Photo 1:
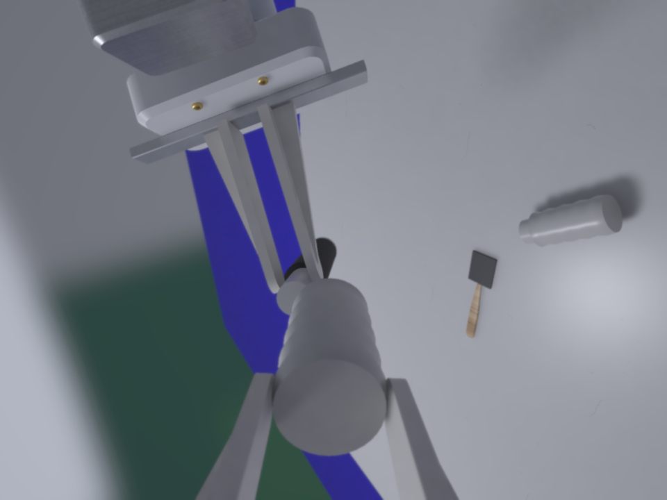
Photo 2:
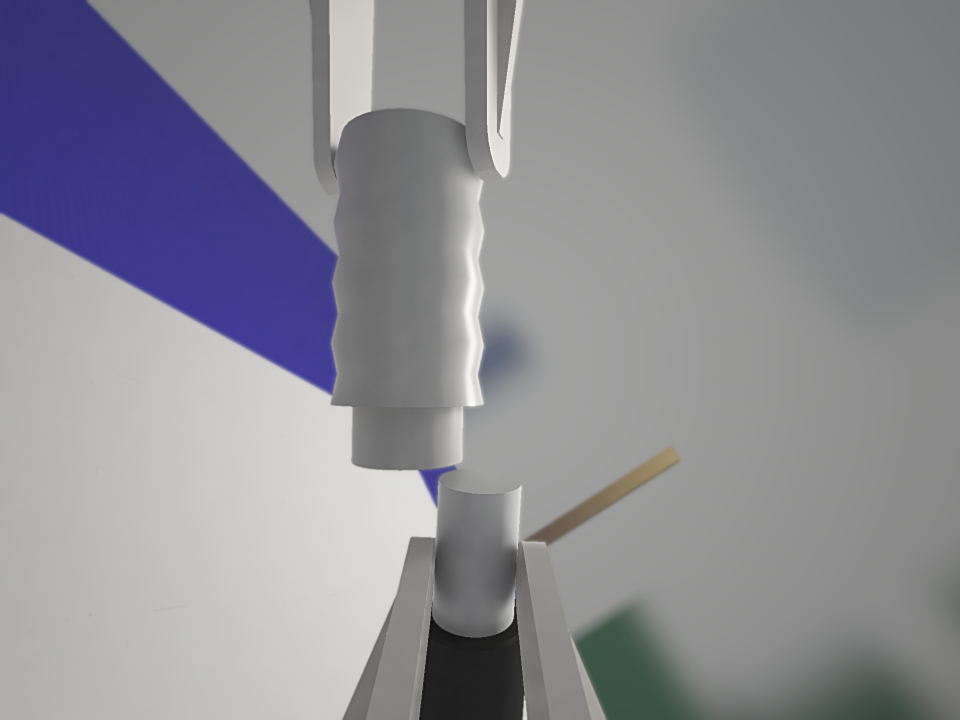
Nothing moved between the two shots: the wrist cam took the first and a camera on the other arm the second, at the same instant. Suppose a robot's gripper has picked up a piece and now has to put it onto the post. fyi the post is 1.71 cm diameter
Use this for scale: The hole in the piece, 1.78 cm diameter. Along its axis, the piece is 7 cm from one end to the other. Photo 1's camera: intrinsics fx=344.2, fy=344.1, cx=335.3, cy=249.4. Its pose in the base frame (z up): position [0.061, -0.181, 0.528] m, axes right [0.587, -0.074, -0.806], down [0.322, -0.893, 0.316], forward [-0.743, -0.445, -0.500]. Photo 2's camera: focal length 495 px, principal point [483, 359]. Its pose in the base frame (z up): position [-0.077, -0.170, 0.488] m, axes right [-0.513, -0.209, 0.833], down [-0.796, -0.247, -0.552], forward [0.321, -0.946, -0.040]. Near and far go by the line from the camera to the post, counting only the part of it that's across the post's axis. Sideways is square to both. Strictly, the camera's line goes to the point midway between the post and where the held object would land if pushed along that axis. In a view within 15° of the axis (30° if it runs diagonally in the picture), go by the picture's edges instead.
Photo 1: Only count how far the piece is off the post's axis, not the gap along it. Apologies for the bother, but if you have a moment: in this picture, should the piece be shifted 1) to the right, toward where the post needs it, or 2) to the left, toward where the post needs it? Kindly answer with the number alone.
2
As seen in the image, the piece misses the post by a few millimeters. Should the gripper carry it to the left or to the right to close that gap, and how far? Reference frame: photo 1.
To the left, 16 mm
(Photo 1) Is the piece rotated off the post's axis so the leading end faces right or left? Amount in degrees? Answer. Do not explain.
Left, 6.2°
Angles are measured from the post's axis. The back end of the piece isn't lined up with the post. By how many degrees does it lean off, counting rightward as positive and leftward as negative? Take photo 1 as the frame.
+6.2°
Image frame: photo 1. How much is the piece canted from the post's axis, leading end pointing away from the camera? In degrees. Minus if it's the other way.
-3.0
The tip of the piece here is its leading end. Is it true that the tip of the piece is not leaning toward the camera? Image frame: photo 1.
No
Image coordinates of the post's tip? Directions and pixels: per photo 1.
[294, 298]
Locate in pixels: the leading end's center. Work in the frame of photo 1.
[330, 302]
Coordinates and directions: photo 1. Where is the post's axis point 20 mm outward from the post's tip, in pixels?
[285, 313]
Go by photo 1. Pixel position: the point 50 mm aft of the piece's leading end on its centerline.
[329, 365]
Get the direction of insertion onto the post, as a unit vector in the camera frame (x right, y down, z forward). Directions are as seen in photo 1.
[0.07, -0.17, 0.98]
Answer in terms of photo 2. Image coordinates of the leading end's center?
[407, 461]
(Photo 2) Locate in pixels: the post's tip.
[480, 480]
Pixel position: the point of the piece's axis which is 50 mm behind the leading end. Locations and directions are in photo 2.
[410, 235]
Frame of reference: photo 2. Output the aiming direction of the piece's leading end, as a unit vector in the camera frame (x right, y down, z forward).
[0.00, 1.00, -0.05]
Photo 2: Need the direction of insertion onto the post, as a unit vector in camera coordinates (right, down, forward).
[-0.05, 1.00, 0.06]
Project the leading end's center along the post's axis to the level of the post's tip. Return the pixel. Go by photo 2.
[407, 468]
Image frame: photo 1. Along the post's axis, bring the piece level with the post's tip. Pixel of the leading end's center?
[330, 301]
